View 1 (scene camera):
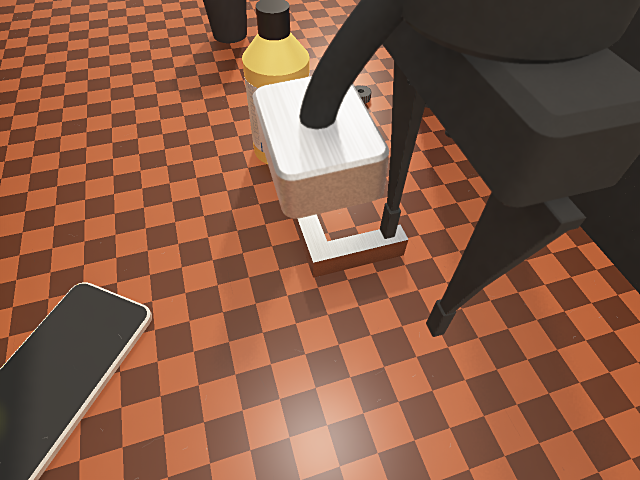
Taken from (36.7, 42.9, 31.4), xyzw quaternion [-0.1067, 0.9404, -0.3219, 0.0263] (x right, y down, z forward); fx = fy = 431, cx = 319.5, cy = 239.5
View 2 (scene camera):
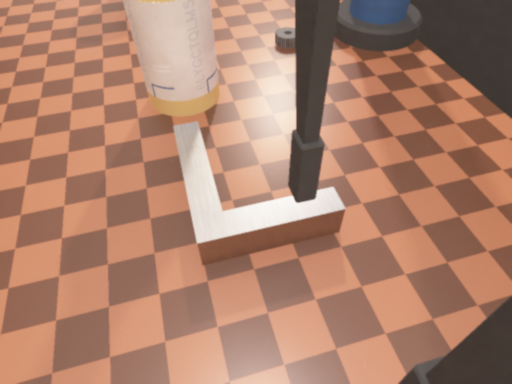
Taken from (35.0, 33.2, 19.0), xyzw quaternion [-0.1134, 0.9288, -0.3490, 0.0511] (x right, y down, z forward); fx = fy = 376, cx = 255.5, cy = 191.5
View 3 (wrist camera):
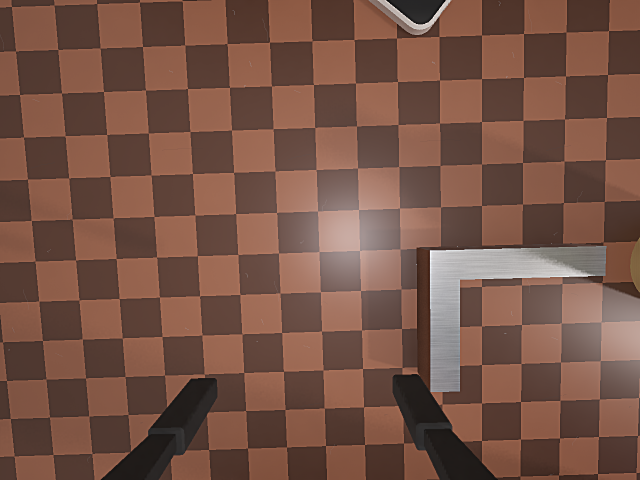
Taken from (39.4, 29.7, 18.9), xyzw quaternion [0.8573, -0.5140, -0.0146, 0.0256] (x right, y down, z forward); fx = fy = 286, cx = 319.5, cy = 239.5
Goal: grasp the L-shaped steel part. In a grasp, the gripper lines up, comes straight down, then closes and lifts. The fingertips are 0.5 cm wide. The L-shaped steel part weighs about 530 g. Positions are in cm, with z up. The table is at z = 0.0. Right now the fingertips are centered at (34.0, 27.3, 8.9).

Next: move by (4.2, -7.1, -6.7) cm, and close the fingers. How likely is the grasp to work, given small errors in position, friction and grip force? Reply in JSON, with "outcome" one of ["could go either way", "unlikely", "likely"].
{"outcome": "could go either way"}
